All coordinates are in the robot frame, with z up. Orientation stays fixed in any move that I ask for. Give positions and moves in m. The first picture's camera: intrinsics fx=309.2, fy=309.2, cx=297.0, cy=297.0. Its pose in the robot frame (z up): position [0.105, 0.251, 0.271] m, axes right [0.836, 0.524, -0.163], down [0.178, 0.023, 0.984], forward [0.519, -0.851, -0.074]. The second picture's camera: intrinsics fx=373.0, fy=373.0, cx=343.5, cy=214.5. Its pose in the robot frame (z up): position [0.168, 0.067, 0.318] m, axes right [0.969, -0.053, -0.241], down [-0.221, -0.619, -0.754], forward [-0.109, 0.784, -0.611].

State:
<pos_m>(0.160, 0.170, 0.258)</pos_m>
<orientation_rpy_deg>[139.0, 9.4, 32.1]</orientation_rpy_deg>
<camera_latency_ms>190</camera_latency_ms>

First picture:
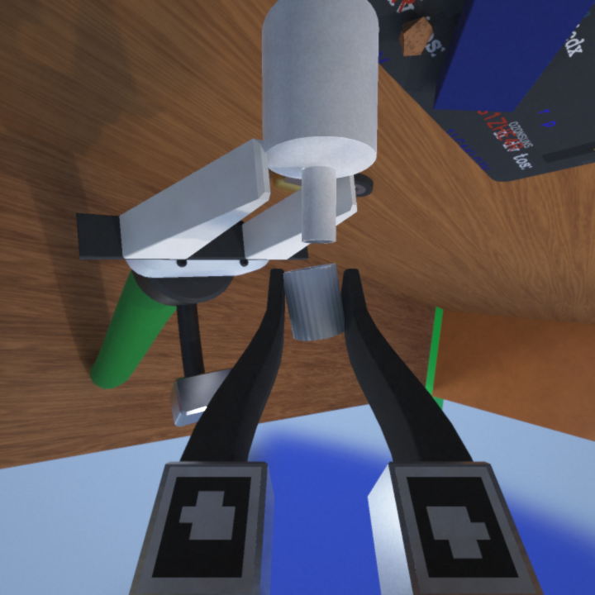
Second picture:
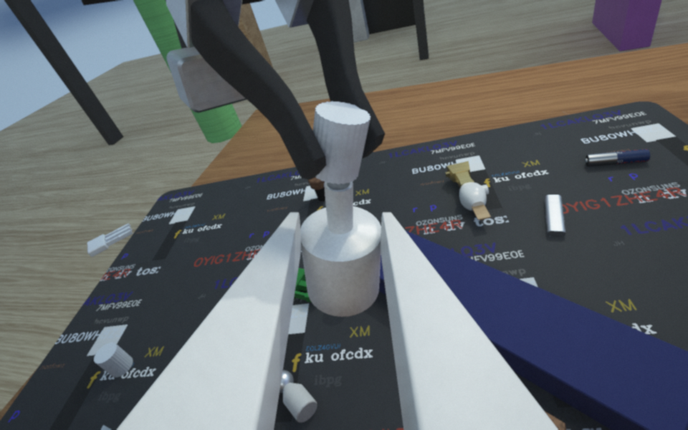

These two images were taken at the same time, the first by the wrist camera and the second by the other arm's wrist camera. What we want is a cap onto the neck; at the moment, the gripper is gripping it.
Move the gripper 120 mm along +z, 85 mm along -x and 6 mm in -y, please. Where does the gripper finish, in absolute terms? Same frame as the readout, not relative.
(0.075, 0.164, 0.378)

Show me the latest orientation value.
[139.0, 9.4, 32.1]
